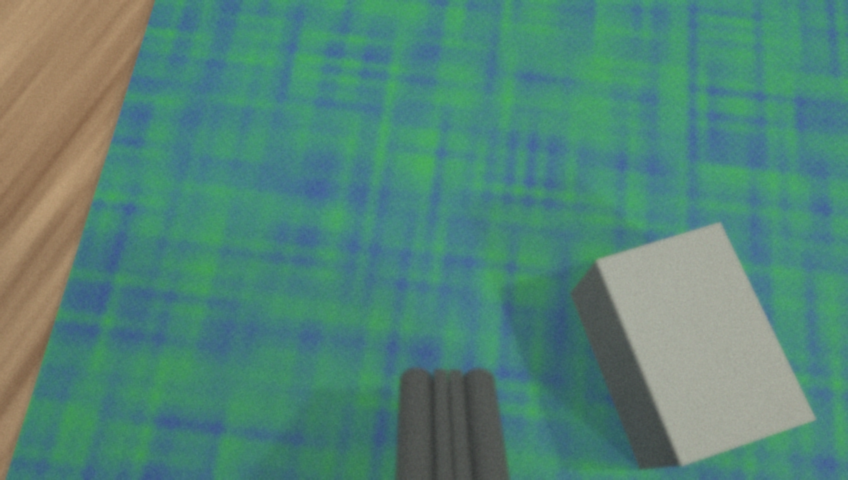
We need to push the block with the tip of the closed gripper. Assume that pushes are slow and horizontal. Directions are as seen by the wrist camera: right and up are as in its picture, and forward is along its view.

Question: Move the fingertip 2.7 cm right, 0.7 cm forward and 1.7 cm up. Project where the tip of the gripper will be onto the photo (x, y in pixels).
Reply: (622, 300)

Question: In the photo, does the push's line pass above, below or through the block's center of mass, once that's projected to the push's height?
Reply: Above it

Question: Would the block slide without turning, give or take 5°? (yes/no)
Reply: no

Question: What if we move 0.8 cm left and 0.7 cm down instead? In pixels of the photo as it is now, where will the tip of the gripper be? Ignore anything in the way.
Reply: (392, 470)

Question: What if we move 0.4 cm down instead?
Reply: (445, 451)

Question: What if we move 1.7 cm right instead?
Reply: (566, 422)

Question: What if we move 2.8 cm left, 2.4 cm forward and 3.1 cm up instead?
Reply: (284, 213)
